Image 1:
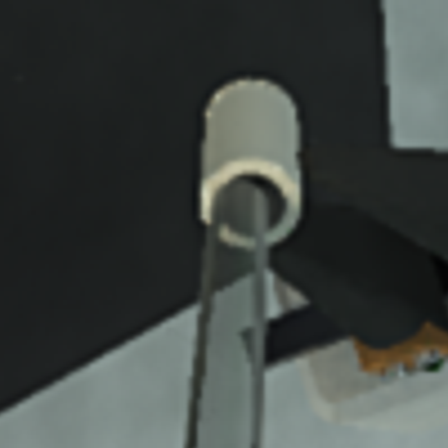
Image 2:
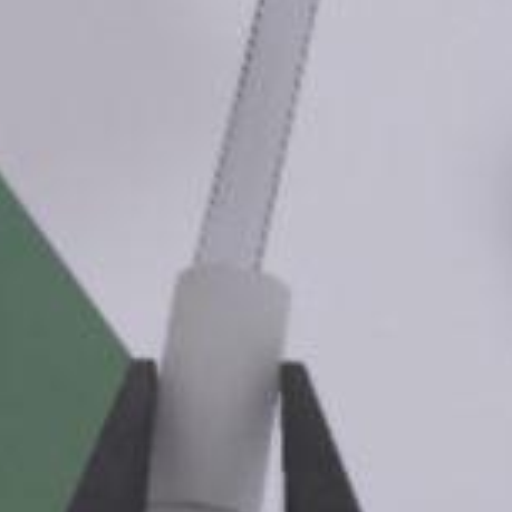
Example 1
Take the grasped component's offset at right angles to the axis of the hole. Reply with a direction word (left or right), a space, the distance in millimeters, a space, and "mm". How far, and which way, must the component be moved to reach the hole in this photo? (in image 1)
right 2.0 mm
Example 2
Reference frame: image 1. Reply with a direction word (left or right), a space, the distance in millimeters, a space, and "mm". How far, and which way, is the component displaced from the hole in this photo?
left 2.0 mm
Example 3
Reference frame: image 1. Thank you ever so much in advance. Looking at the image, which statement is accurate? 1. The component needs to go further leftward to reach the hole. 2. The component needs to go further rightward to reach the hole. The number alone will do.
2
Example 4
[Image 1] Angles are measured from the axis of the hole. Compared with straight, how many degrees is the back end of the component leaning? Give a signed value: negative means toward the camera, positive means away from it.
-8°
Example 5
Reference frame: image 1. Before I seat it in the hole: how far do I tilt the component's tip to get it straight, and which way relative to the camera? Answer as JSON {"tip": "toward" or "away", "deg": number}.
{"tip": "toward", "deg": 8}
